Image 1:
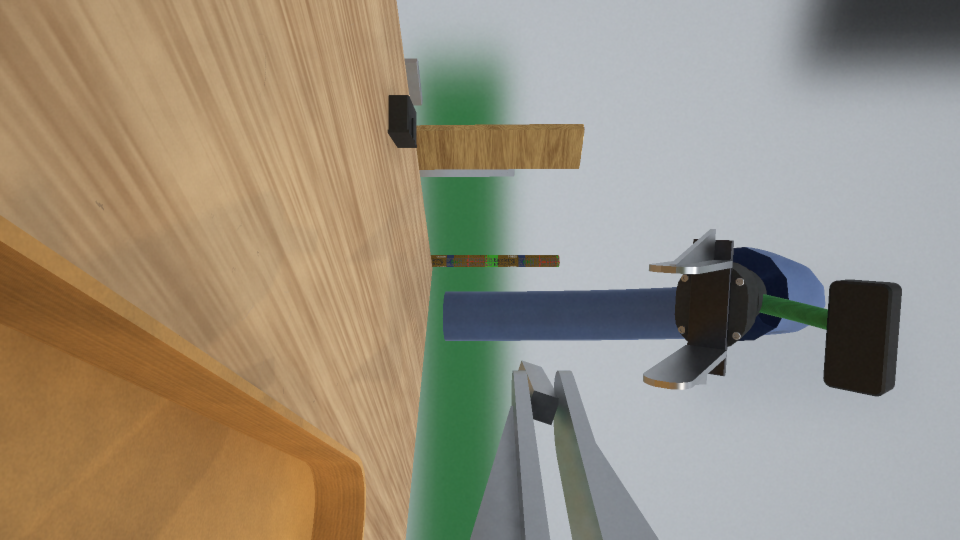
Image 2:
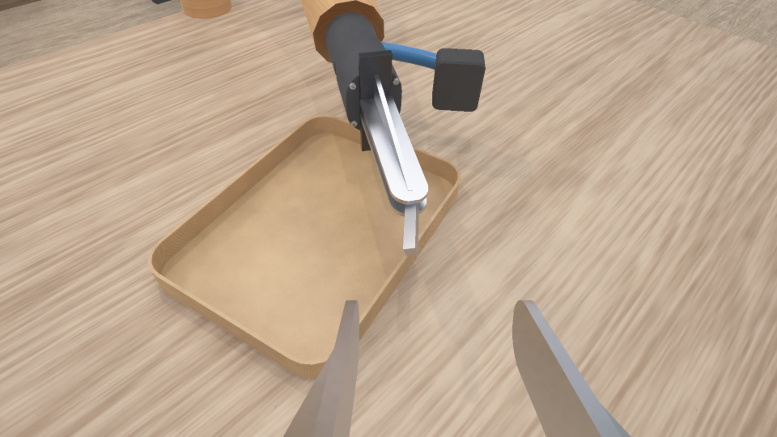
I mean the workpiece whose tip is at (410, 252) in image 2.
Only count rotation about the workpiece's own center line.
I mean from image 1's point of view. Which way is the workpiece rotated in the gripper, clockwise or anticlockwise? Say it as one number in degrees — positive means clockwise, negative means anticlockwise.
19
